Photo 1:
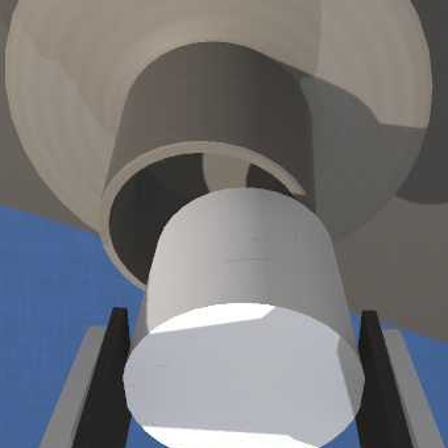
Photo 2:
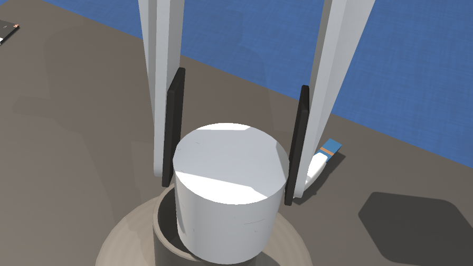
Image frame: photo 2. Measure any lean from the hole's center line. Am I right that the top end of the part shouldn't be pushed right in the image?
Yes

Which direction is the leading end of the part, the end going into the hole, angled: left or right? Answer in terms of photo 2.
left

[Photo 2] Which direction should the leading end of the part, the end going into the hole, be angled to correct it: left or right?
right

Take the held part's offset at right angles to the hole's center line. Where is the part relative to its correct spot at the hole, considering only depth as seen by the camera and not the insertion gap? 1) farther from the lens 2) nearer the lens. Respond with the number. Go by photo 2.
2

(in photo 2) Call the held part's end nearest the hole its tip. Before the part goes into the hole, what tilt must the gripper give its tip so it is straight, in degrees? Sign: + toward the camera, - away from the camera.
-4°

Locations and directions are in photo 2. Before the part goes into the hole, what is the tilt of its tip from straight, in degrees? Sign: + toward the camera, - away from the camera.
+4°

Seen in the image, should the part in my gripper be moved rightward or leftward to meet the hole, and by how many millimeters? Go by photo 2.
Leftward, 6.0 mm

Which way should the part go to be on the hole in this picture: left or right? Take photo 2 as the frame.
left
